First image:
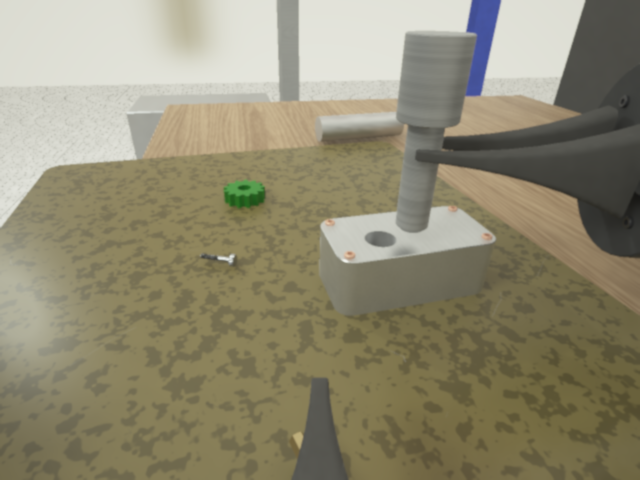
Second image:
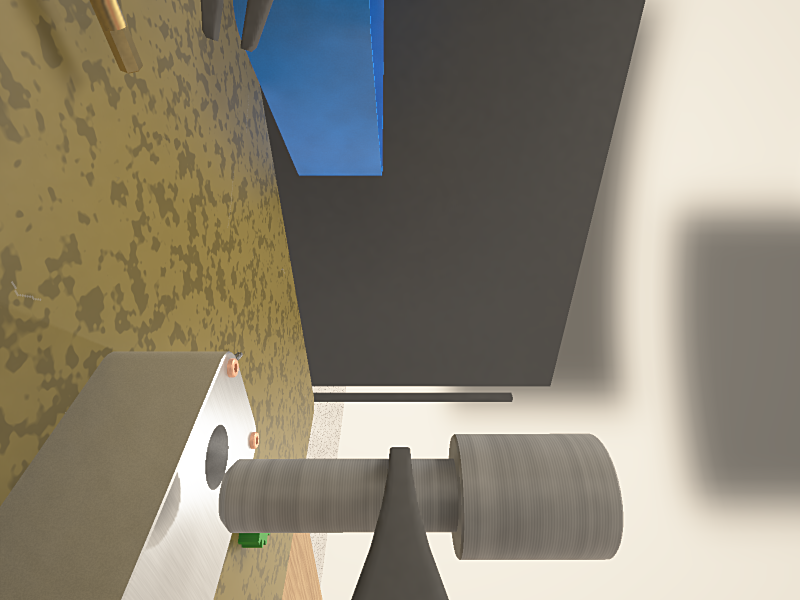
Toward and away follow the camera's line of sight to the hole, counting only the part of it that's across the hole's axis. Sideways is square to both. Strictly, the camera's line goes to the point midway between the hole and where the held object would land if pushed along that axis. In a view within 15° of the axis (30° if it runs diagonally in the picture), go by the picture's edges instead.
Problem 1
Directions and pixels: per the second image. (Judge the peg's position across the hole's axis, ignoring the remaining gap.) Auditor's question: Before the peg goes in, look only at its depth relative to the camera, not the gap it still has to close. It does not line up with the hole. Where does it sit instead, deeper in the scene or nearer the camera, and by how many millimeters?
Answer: Nearer the camera, 11 mm
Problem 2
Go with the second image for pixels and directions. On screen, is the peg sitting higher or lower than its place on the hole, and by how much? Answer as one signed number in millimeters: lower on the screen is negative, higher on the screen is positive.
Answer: -9 mm
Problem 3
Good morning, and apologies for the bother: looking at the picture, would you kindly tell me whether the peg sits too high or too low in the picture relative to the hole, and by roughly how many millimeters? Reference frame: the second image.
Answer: Too low, by 9 mm
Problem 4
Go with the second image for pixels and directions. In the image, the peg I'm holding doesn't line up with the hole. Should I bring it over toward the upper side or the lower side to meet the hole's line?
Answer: upper
